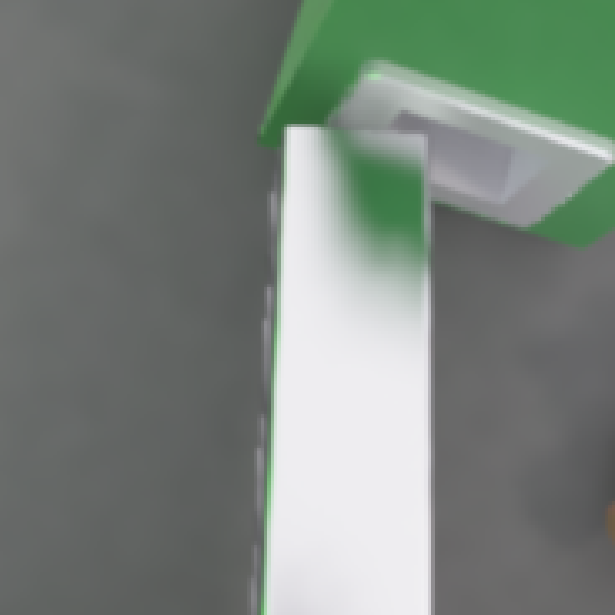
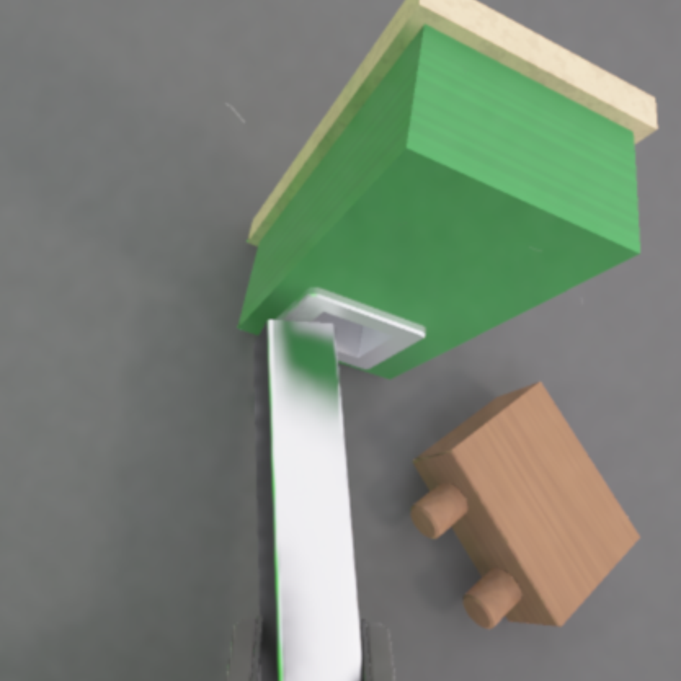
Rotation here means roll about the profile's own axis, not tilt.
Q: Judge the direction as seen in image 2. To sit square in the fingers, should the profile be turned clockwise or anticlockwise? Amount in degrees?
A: 16° anticlockwise
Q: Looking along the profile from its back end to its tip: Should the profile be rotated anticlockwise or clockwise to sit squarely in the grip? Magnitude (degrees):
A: 16° anticlockwise
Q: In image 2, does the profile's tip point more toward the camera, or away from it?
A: away
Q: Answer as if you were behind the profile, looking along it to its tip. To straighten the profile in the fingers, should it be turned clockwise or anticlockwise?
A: anticlockwise
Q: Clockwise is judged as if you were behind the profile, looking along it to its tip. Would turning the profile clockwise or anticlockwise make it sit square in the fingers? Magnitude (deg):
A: 16° anticlockwise
